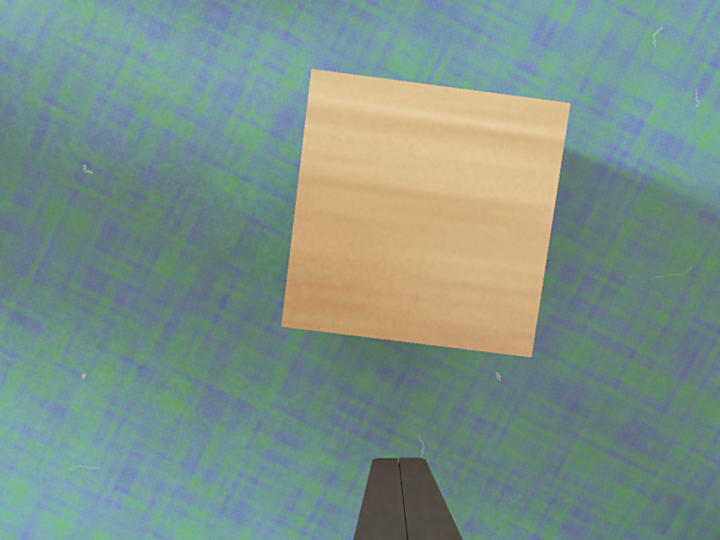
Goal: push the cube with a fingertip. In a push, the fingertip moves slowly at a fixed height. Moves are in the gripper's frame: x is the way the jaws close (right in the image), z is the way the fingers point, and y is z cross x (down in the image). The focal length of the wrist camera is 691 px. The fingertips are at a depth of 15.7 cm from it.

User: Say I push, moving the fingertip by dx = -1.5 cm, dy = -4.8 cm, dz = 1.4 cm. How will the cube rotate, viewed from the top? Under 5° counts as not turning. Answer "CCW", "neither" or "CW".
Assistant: CW

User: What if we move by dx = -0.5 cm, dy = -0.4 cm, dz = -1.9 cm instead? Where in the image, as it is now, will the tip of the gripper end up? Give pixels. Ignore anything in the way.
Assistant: [378, 507]

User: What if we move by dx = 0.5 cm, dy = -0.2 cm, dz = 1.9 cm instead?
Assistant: [412, 409]

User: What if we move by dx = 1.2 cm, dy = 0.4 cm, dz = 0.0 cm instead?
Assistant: [451, 477]

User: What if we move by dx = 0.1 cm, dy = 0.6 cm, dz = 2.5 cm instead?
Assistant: [396, 423]
